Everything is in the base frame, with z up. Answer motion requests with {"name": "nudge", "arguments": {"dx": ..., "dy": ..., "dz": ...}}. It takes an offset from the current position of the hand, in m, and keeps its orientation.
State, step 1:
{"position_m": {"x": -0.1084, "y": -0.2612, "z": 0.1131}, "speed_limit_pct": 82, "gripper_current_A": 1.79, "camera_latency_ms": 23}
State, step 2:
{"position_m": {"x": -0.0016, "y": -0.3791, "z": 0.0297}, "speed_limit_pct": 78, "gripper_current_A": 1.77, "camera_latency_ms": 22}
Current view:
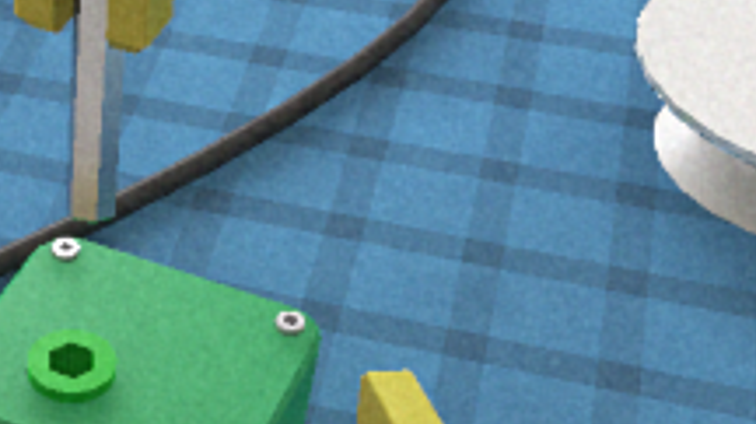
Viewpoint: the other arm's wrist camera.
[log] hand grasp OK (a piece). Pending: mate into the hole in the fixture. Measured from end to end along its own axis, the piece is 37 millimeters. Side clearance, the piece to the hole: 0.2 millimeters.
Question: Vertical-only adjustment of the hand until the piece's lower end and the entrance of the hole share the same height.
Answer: {"name": "nudge", "arguments": {"dx": 0.0000, "dy": 0.0000, "dz": -0.0208}}
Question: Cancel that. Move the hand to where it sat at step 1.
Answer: {"name": "nudge", "arguments": {"dx": -0.1068, "dy": 0.1179, "dz": 0.0834}}
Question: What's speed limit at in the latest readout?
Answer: 78%
